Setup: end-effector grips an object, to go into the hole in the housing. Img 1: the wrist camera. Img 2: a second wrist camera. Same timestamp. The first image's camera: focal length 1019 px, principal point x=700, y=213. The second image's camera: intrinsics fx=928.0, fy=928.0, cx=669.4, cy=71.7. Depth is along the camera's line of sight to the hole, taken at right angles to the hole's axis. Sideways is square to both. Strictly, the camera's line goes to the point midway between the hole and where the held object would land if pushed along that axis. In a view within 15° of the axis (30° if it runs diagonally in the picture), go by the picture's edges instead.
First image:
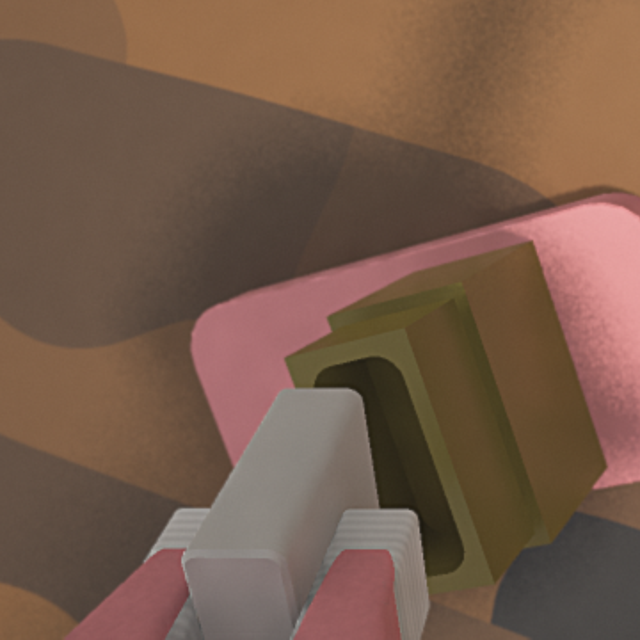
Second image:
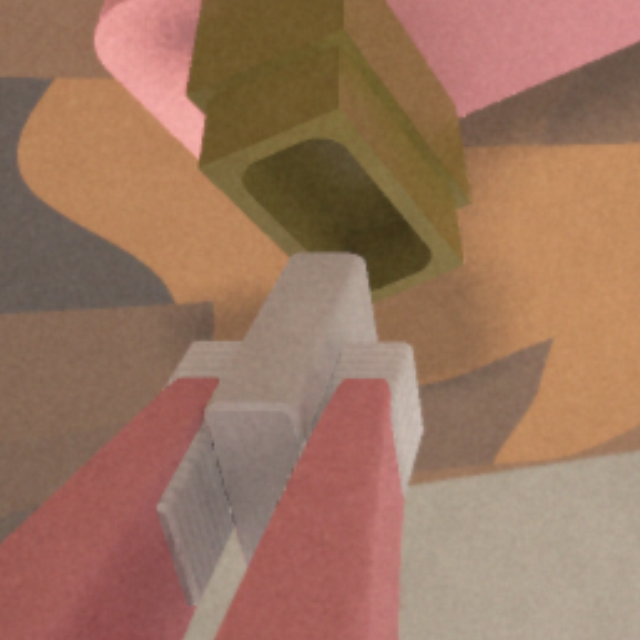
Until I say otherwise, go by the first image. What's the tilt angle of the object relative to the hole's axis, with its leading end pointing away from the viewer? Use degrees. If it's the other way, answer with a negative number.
+2

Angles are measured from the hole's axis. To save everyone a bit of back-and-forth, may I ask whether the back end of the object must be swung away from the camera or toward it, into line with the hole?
Away

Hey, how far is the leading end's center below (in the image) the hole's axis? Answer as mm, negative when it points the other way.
-3.5

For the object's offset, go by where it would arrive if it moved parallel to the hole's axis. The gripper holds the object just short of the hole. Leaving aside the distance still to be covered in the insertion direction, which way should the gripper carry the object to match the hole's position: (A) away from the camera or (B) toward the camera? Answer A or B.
A

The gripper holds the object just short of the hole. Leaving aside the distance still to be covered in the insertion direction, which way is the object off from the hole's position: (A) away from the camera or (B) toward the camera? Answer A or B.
B

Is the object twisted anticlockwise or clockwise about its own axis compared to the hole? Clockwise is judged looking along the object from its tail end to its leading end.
Clockwise

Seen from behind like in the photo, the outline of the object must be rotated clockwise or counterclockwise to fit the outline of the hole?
counterclockwise
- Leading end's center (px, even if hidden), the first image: x=335, y=478
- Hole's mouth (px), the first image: x=388, y=471
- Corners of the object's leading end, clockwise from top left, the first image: x=281, y=388, x=358, y=389, x=384, y=560, x=315, y=560
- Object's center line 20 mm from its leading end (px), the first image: x=276, y=610
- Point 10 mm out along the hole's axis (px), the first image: x=346, y=506
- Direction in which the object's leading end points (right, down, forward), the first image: [-0.01, -0.44, 0.90]
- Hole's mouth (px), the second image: x=343, y=221
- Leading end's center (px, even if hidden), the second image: x=341, y=333
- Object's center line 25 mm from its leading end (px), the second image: x=272, y=492
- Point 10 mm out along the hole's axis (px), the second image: x=344, y=276
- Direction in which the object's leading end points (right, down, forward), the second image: [-0.01, -0.44, 0.90]
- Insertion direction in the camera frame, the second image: [-0.27, -0.62, 0.73]
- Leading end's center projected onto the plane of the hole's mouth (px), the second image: x=340, y=251
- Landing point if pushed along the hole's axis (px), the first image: x=398, y=430

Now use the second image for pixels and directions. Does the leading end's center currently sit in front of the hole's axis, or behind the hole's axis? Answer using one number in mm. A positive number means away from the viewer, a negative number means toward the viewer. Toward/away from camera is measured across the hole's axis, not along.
+6.4

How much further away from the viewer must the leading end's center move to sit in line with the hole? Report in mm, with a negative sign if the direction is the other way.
-6.4
